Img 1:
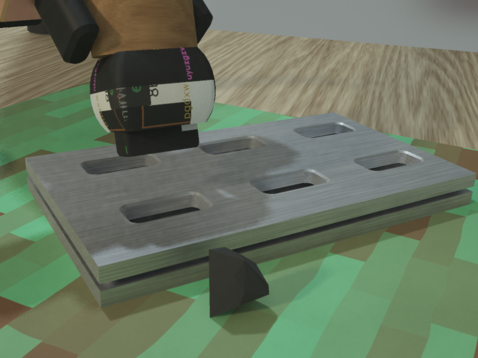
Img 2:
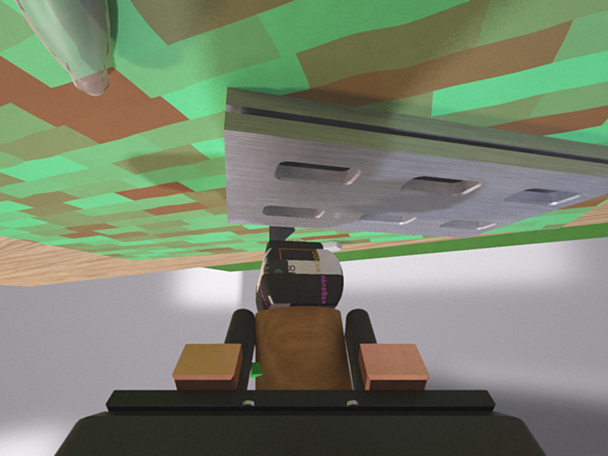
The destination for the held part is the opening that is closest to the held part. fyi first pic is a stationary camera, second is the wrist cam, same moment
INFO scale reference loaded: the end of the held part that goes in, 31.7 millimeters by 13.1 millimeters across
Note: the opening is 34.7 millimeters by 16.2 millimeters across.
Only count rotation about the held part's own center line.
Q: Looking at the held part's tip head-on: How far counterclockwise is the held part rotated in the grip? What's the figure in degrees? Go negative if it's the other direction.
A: 13
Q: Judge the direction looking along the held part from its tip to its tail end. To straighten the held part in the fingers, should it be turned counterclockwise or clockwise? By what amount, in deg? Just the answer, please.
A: clockwise, 13°
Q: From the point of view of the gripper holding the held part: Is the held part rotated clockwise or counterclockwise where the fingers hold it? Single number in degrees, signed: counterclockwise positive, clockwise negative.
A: -13
